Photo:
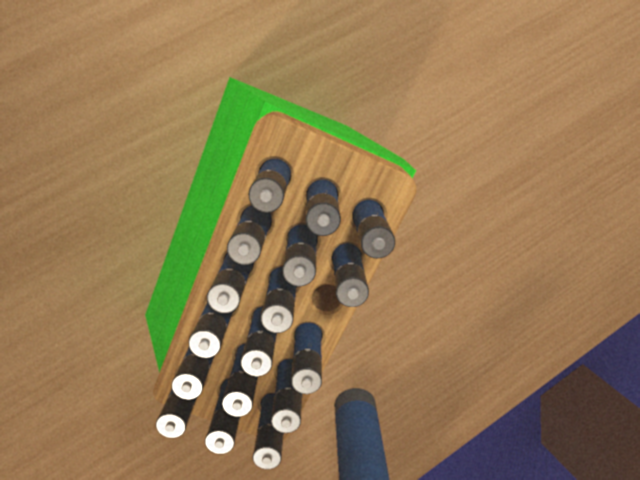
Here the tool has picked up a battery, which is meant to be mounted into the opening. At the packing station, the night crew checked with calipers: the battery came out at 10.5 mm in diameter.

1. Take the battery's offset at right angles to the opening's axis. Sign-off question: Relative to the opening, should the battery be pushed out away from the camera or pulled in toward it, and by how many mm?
Out away from the camera, 2.0 mm

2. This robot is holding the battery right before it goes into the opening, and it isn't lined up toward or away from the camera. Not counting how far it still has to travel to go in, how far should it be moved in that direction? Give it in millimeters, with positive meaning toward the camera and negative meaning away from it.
-2.0 mm

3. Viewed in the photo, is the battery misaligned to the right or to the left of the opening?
Right

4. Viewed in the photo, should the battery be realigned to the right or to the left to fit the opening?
Left

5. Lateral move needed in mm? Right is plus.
-5.9 mm

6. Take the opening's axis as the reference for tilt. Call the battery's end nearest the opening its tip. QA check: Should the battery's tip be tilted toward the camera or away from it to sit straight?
The tip should be tilted 3° away from the camera.

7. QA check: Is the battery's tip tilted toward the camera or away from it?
The tip is tilted 3° toward the camera.

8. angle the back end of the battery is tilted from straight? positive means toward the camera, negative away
-3°
